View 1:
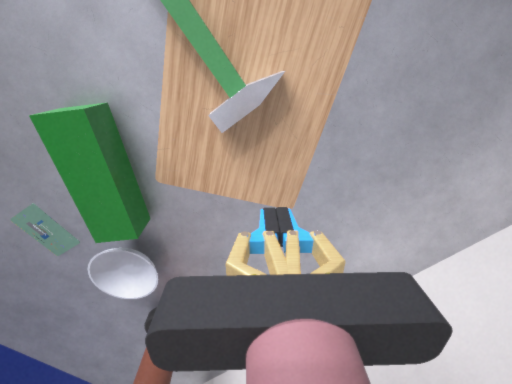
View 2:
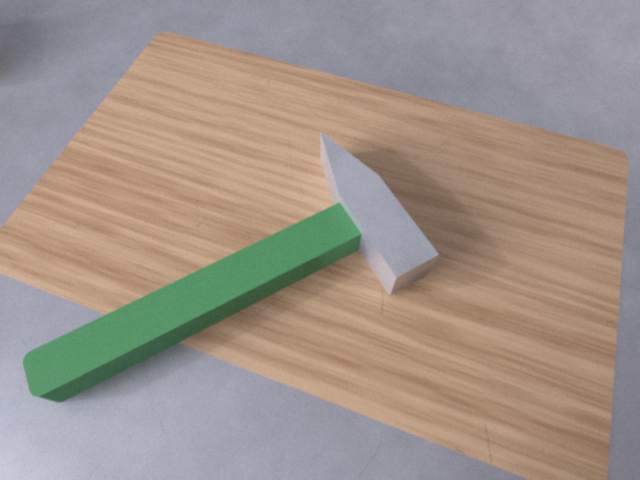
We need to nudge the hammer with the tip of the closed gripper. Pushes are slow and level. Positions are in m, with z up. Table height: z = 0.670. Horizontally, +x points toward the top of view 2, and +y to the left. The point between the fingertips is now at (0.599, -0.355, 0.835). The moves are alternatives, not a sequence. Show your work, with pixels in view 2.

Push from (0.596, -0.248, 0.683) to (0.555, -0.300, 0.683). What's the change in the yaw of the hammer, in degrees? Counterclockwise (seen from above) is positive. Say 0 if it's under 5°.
Center of mass: (356, 226)
Path: (288, 192) to (386, 257)
Looking along the push, its line passes 0.006 m right of the center of mass.
Pushing on the right turns it counterclockwise.
Answer: 44

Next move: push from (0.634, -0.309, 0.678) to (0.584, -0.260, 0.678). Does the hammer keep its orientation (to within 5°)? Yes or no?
Center of mass: (356, 226)
Path: (392, 143) to (310, 214)
Looking along the push, its line passes 0.025 m right of the center of mass.
Pushing on the right turns it counterclockwise.
Answer: No

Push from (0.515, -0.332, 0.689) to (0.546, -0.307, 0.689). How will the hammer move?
Center of mass: (356, 226)
Path: (462, 327) to (402, 266)
The line of the push goes through the center of mass.
That leaves almost no lever to turn it.
Answer: It slides along with almost no turn.
